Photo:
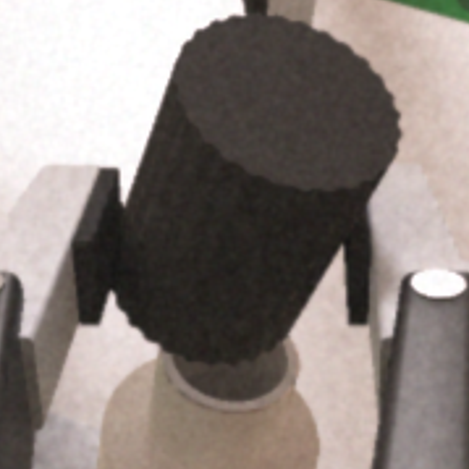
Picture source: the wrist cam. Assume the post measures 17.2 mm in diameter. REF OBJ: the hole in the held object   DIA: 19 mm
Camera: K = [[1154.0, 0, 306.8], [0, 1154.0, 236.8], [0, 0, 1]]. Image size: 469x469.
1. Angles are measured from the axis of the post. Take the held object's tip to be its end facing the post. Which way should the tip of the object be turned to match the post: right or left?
Right
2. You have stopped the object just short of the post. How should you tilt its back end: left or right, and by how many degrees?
Left, 9°
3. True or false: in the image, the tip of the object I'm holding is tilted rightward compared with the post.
False
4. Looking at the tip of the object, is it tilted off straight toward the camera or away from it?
Away
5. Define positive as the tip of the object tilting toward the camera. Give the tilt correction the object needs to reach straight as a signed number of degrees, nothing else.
6
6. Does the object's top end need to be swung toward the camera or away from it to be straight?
The top end needs to be swung away from the camera.
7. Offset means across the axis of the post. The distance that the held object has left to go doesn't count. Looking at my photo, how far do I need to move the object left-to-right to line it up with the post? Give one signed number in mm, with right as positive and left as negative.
+4.7 mm
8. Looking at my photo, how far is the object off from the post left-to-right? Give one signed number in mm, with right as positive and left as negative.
-4.7 mm
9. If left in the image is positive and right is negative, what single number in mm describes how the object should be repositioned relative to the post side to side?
-4.7 mm
